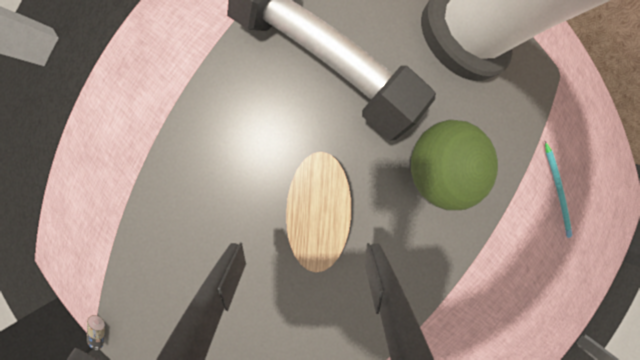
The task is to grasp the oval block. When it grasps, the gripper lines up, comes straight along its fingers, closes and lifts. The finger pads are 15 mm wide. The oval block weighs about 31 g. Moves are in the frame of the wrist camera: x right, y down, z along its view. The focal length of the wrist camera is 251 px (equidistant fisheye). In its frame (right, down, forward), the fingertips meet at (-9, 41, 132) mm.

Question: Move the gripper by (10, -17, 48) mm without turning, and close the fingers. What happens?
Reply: It's held firmly, and lifts cleanly.

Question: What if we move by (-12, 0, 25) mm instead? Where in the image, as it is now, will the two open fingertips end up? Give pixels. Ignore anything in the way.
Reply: (237, 242) and (339, 243)

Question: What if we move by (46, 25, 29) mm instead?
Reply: (325, 277) and (419, 271)

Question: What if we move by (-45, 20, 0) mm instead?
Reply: (179, 277) and (283, 286)

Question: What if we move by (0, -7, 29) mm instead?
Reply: (256, 230) and (358, 230)

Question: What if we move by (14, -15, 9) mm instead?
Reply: (270, 225) and (386, 223)

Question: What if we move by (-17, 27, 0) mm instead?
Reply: (221, 293) and (333, 298)

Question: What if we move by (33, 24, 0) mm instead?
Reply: (304, 295) and (418, 289)

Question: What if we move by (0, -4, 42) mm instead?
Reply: (261, 231) and (355, 231)
